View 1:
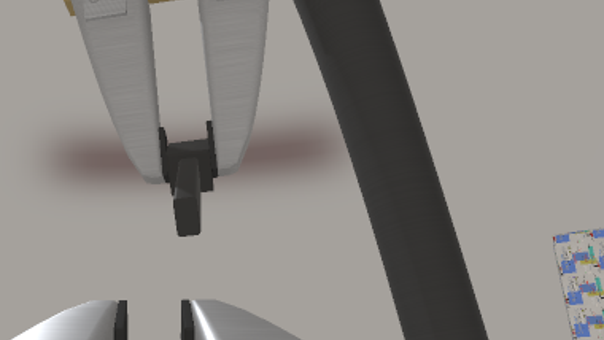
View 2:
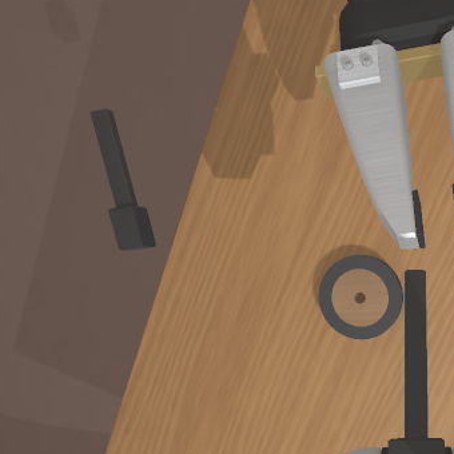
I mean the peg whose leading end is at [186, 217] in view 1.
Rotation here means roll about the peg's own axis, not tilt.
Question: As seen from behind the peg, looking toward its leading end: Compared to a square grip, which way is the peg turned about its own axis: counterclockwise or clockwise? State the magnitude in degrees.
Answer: 0°
